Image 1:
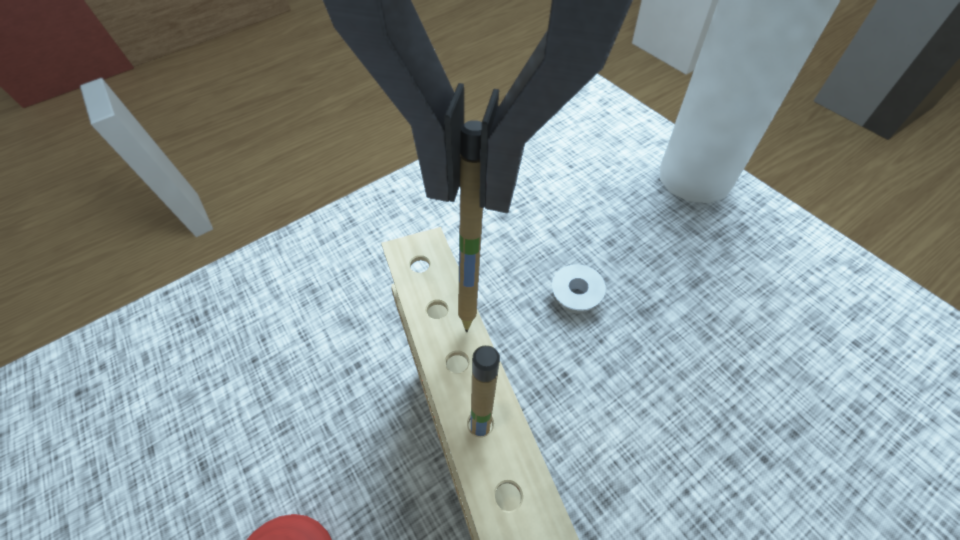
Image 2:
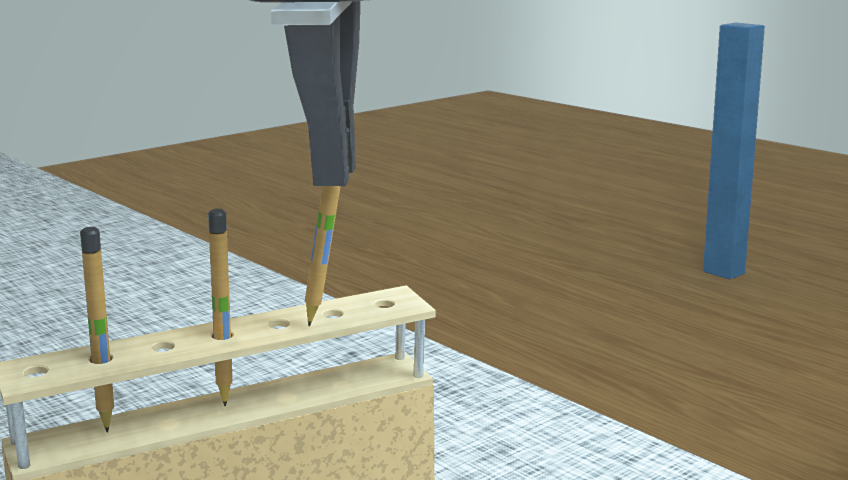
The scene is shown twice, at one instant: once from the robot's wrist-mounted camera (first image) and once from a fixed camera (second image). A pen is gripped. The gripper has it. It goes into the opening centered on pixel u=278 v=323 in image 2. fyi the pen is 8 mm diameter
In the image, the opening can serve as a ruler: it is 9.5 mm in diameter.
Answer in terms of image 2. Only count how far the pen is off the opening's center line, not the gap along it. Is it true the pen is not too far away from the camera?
Yes
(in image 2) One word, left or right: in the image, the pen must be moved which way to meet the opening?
left
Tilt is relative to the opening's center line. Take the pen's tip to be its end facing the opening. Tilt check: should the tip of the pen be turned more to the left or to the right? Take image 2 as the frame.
right
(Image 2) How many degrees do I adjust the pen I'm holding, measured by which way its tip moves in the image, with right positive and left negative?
8°
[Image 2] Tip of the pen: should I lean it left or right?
Right.
